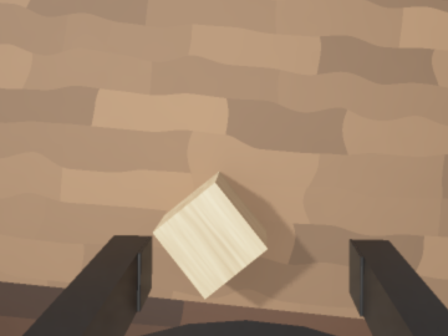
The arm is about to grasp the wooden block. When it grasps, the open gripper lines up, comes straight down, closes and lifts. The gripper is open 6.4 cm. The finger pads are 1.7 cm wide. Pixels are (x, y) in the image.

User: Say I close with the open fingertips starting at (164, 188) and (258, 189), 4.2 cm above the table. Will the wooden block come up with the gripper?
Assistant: No
